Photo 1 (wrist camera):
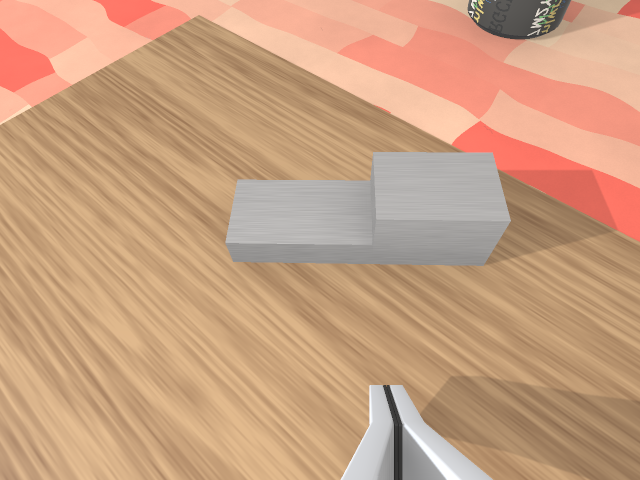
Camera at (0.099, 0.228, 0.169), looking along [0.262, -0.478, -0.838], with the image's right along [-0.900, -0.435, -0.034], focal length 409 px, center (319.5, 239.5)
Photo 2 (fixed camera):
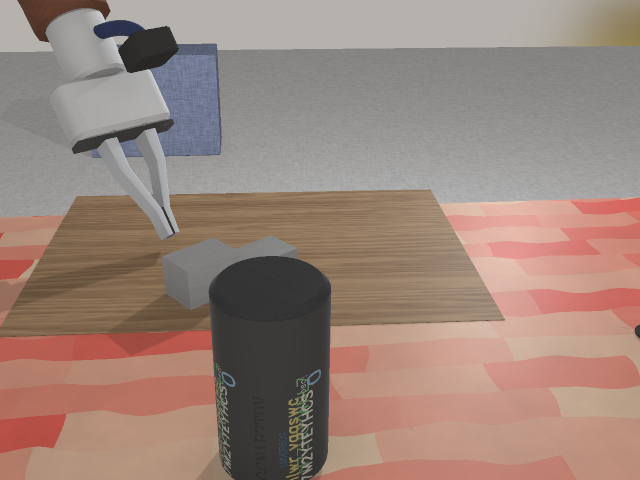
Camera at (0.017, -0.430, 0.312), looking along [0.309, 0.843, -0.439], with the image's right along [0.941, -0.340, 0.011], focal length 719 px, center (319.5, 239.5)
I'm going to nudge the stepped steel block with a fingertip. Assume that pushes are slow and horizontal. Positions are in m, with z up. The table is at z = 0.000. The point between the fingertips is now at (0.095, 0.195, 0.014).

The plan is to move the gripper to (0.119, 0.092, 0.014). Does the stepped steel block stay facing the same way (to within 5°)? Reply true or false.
false

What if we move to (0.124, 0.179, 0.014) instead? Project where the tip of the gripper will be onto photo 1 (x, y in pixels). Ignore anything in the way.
(330, 337)

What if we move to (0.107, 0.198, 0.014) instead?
(352, 404)
